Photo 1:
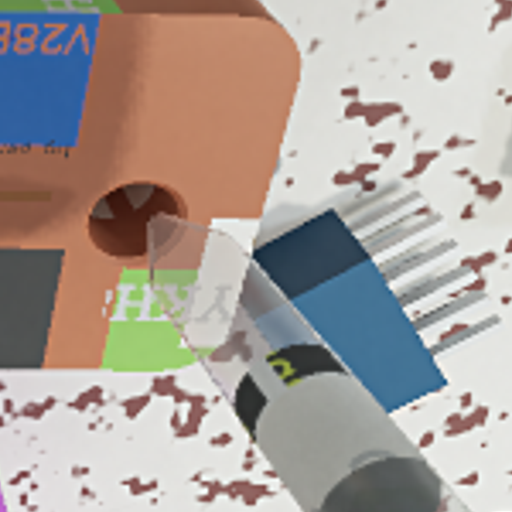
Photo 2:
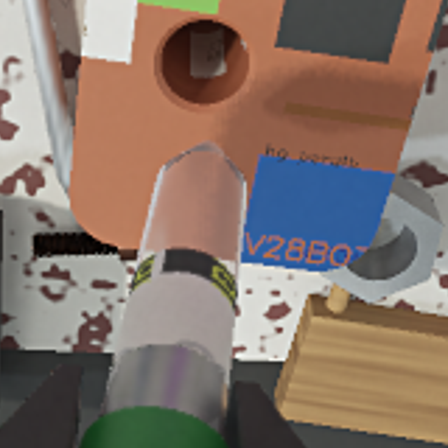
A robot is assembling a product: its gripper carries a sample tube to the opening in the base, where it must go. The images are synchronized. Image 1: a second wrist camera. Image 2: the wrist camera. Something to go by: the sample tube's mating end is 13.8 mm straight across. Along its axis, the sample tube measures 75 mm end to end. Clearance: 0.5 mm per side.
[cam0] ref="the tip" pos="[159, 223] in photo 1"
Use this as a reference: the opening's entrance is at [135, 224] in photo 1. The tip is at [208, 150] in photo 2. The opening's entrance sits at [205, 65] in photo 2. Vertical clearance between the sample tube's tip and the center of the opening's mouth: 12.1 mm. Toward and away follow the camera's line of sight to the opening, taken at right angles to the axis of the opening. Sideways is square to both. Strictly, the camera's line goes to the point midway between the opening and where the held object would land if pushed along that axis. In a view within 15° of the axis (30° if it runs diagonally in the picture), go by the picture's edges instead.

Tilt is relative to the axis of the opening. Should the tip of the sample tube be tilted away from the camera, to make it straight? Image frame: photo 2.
Yes
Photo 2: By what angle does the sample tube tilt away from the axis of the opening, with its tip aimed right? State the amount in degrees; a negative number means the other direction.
6
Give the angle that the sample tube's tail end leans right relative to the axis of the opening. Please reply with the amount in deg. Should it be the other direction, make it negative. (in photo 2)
-6
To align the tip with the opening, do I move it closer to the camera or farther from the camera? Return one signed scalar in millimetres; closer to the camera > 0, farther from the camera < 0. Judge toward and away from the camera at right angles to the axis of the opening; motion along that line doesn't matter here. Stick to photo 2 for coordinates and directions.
9
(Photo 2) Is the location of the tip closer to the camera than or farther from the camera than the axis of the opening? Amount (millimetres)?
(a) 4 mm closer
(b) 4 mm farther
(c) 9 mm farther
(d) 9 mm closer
c
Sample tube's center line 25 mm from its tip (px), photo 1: [241, 328]
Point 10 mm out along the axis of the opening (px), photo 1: [155, 263]
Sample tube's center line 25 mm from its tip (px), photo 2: [193, 239]
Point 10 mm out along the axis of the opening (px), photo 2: [205, 91]
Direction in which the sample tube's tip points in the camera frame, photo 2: [0.09, -0.62, 0.78]
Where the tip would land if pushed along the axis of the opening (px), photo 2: [206, 116]
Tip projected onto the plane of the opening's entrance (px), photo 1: [134, 178]
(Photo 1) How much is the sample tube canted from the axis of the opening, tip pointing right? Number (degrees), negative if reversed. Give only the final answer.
-6
